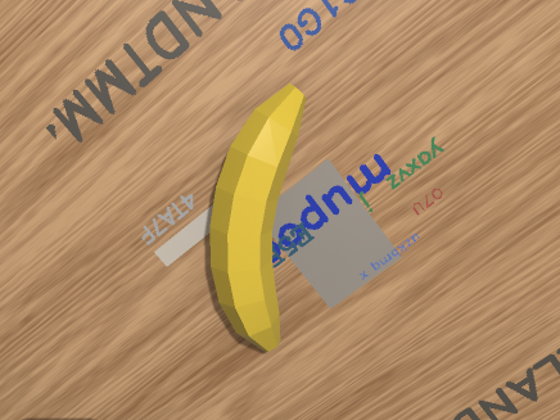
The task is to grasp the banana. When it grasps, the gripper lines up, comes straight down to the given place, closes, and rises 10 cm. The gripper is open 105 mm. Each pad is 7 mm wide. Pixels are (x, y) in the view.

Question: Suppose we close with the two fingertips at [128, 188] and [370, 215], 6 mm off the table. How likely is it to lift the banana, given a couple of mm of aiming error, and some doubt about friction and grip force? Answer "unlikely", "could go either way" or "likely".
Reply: likely
